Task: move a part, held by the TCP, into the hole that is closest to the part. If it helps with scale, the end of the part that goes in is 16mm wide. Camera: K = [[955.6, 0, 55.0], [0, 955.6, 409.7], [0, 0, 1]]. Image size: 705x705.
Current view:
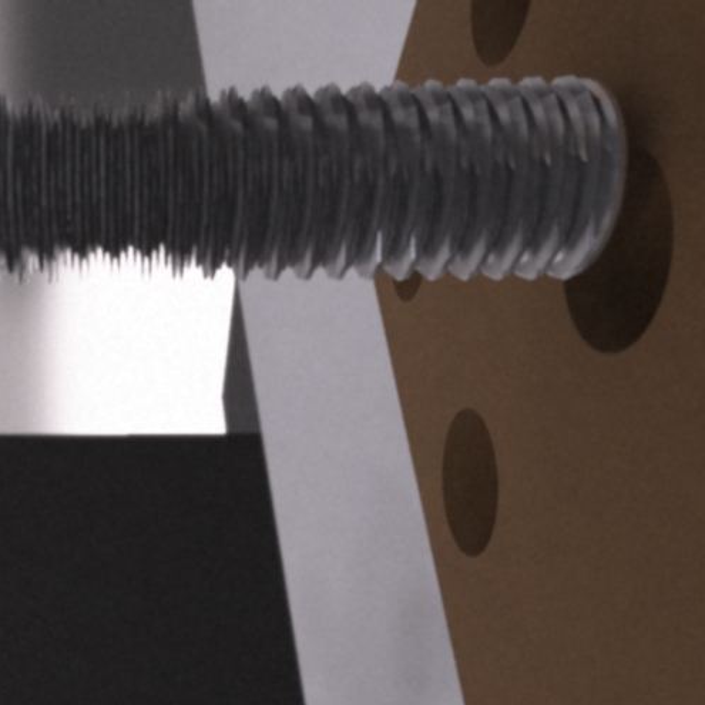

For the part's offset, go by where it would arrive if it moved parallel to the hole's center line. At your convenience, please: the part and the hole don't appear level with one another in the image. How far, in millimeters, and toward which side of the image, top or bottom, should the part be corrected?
Toward the bottom, 5.5 mm
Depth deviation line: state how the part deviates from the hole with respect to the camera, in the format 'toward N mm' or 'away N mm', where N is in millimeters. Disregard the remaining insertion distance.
away 1.4 mm
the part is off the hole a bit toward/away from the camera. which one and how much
away, 1.4 mm
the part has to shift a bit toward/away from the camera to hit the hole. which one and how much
toward, 1.4 mm
